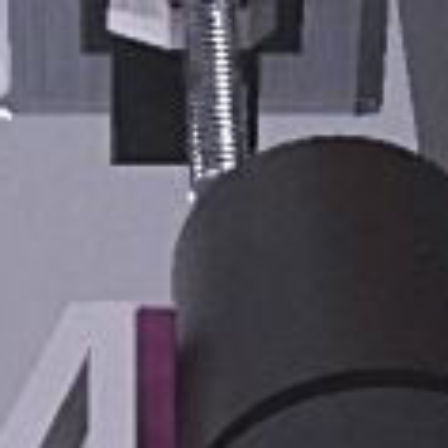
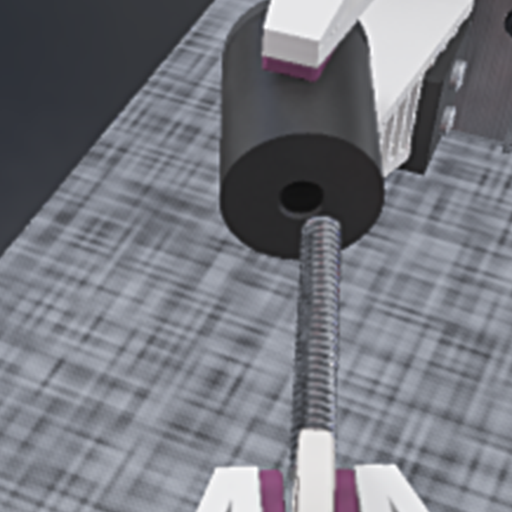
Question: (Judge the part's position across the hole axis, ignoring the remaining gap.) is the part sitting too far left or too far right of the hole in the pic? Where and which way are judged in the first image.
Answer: too far left
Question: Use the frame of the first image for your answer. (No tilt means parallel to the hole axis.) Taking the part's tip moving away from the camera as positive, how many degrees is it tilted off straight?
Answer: 4°
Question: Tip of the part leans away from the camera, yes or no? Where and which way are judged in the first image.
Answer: Yes
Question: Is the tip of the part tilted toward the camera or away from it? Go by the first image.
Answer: away
